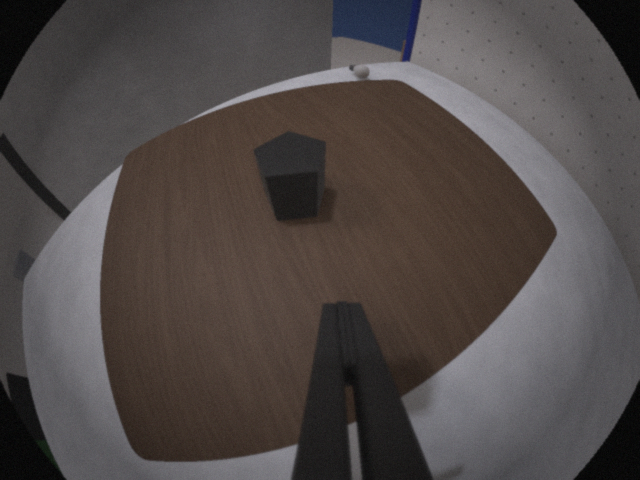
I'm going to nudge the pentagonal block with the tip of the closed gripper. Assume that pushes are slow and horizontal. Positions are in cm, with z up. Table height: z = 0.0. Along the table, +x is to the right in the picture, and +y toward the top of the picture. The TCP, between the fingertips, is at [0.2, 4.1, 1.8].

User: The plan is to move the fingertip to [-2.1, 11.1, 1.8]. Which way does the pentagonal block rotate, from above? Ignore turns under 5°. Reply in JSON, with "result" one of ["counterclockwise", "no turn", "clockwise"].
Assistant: {"result": "no turn"}

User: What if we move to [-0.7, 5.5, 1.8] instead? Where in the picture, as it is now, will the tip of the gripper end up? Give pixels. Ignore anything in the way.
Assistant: [322, 285]
